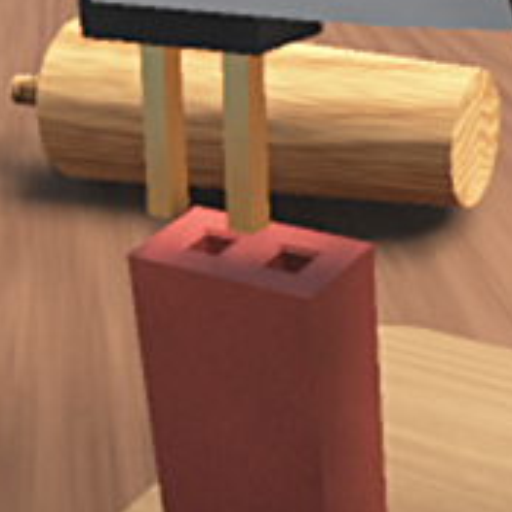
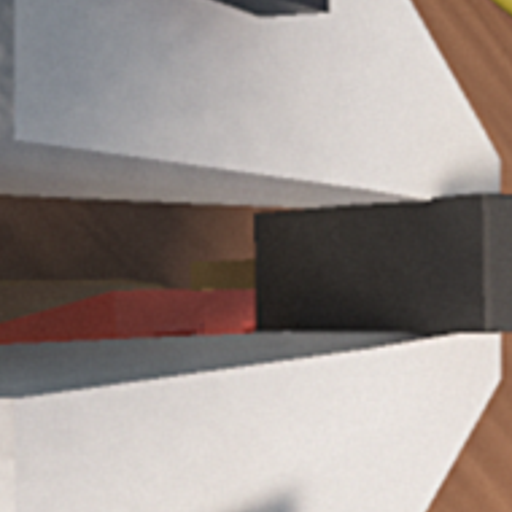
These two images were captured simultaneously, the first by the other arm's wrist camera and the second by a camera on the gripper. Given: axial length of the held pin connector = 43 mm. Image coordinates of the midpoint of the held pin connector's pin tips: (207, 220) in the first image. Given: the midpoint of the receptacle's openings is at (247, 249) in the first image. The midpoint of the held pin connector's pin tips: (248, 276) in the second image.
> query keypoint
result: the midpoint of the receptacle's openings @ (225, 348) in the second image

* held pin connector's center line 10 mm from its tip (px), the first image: (202, 102)
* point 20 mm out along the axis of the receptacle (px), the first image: (227, 30)
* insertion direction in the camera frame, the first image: [0.12, 0.91, 0.40]
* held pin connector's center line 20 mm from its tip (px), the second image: (386, 270)
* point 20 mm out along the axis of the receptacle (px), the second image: (352, 321)
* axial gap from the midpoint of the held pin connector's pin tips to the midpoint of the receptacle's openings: 5.5 mm
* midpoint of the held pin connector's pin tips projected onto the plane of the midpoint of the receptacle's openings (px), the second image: (217, 284)
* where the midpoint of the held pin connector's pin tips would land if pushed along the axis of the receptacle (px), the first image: (213, 278)

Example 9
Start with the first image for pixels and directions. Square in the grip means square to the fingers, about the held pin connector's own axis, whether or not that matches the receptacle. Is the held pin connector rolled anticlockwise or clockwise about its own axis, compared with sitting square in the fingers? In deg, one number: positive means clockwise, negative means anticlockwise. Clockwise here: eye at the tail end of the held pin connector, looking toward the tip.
0

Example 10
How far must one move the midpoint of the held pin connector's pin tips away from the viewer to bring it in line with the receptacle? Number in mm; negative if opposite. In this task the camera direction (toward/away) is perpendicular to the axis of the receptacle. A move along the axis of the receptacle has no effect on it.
4.8

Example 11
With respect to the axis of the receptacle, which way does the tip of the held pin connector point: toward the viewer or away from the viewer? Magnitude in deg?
6 degrees toward

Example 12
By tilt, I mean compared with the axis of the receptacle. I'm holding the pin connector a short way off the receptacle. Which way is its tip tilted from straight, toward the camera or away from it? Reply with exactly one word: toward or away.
toward

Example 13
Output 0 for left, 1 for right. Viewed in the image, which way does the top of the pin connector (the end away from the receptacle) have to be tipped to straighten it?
0

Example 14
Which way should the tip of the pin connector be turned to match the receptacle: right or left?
Right

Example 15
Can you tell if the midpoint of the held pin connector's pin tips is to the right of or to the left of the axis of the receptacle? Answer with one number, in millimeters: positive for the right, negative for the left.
-3.1

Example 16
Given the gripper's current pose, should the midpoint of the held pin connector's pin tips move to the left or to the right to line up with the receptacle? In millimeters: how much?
3.1 mm right

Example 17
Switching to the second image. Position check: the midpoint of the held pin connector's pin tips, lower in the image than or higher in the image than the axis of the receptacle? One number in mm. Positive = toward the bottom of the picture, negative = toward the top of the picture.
-5.7

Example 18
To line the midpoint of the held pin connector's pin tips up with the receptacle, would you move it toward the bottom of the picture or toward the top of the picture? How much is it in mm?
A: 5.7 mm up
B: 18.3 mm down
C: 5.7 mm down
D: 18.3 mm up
C
